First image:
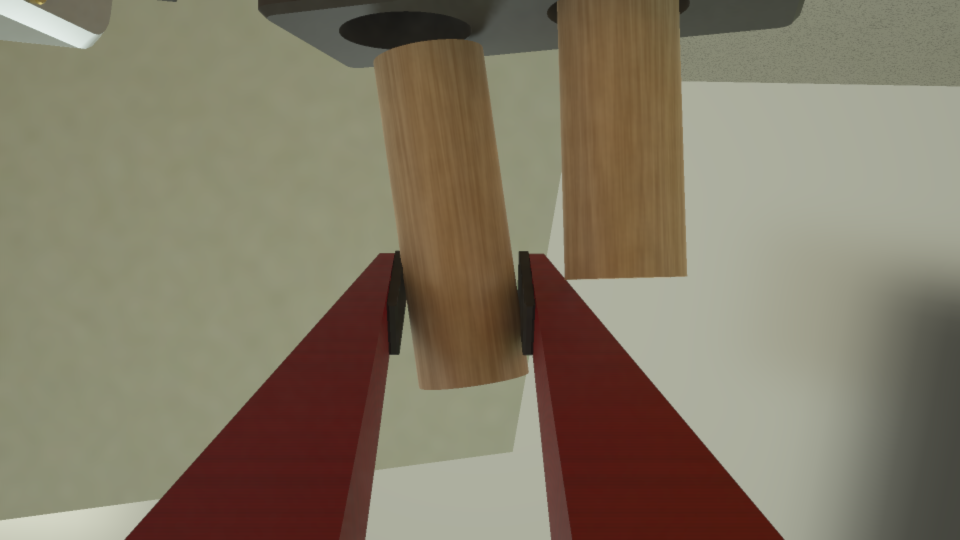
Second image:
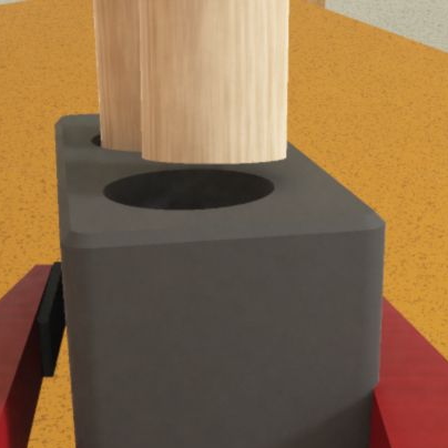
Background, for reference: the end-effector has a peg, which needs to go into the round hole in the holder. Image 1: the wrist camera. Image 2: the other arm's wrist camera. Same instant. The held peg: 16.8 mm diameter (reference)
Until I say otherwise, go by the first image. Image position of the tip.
x=428, y=56

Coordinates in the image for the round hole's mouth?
x=405, y=32

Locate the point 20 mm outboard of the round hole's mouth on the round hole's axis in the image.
x=409, y=165

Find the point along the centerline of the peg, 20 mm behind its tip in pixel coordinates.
x=446, y=186

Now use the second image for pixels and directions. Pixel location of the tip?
x=214, y=156

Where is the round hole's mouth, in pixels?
x=188, y=187

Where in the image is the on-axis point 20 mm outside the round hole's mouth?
x=183, y=6

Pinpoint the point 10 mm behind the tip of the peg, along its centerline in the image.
x=213, y=68

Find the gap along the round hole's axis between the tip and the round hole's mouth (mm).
3.0

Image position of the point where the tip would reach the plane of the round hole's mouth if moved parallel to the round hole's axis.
x=214, y=181

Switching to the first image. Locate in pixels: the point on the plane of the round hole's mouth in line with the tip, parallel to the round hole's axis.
x=427, y=36

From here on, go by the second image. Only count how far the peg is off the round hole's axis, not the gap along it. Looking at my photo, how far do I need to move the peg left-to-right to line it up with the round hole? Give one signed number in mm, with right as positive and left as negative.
-3.0 mm

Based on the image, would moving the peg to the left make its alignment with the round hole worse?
No

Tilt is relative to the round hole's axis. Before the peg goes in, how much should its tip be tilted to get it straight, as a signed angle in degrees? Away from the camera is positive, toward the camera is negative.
+6°

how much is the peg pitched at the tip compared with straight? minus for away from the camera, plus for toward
+6°

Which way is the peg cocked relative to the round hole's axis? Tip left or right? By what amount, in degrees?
1° left

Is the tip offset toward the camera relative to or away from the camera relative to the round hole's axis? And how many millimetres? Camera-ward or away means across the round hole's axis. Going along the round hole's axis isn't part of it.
2.8 mm away

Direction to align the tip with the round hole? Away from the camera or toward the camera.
toward
